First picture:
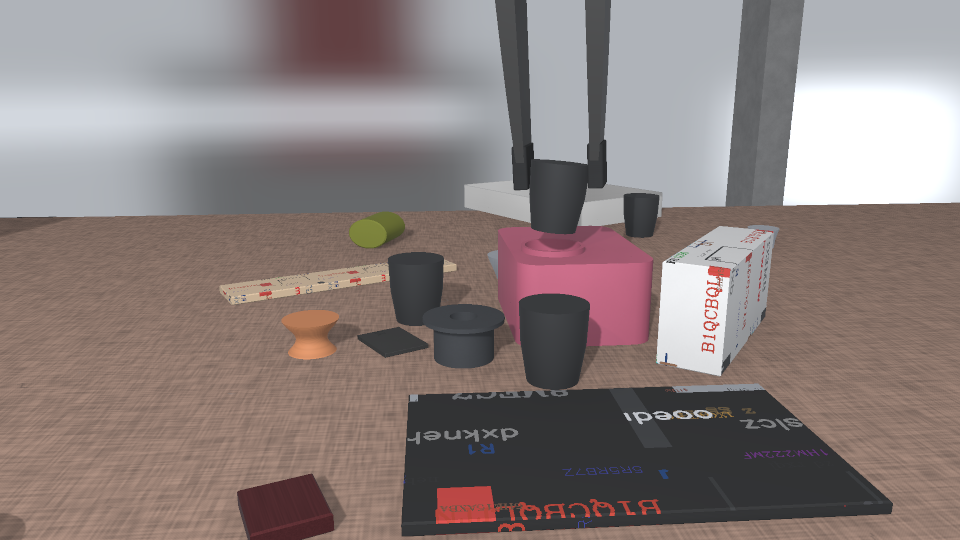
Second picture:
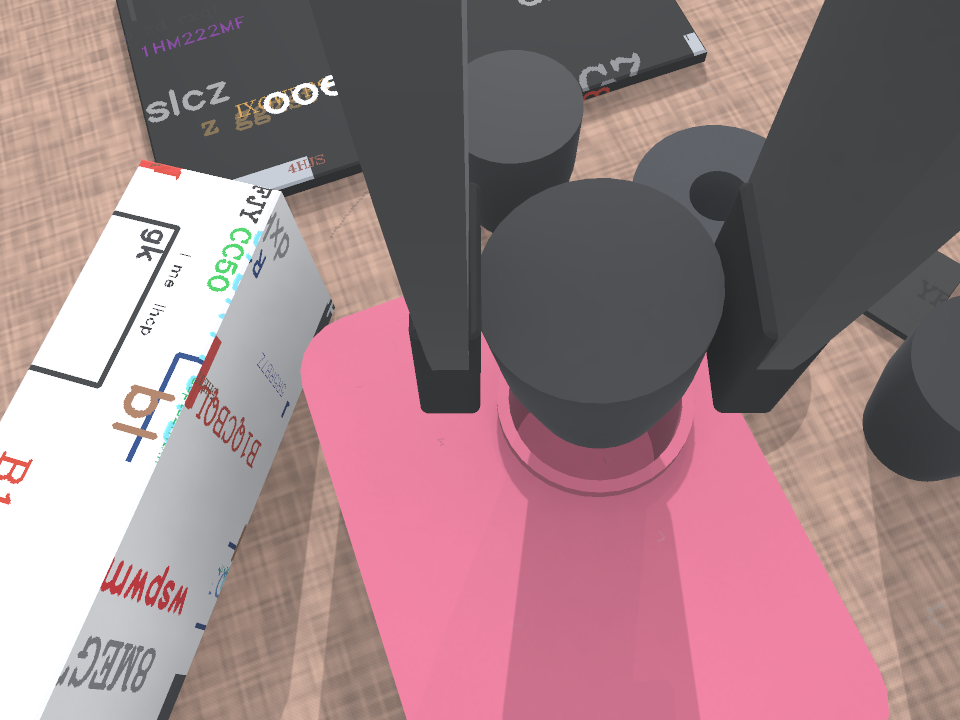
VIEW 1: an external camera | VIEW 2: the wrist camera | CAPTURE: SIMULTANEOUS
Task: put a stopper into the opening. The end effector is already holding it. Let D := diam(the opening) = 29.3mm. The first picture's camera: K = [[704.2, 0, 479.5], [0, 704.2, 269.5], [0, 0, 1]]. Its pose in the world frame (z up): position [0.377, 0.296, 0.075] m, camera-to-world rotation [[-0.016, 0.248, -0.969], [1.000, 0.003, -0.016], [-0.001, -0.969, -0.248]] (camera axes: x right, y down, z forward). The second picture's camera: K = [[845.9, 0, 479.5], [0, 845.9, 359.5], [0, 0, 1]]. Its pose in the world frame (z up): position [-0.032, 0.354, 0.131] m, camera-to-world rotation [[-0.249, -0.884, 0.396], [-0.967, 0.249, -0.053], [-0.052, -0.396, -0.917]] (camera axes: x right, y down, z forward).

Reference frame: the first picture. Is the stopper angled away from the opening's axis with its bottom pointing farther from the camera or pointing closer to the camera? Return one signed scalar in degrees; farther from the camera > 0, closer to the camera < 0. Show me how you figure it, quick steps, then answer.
If it were straight, the stopper would be seen about 79° from end-on
It's seen about 81° from end-on
Its top leans 81 - 79 = 2° farther from the camera, so its bottom points closer to the camera
Answer: -2
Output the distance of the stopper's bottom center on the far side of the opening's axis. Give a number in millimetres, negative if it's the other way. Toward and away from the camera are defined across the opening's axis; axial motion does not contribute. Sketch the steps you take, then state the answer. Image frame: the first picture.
The first picture: bottom at [553, 229], opening at [552, 244]
The second picture: bottom at [597, 378], opening at [594, 396]
Let g be the gap along the axis, d the offset away from the first picture's camera, and s the offset to the right in the first picture
s ≈ 0.1 mm
In the first picture it looks 7.8 mm out along the axis: 0.98 g + 0.21 d = 7.8
In the second picture it looks 2.9 mm out along the axis: 0.36 g - 0.86 d - 0.36 s = 2.9
Solving: g = 8.0 mm, d = -0.1 mm
Answer: -0.1
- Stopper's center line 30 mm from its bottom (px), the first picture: [559, 172]
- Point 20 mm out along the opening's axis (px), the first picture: [553, 207]
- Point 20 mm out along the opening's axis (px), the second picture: [604, 348]
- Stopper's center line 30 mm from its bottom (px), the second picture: [597, 301]
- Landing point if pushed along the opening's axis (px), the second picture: [594, 396]
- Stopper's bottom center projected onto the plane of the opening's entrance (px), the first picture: [552, 244]
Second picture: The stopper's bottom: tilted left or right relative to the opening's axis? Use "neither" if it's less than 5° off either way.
neither
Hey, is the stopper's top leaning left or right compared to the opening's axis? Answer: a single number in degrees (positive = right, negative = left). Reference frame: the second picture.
-4
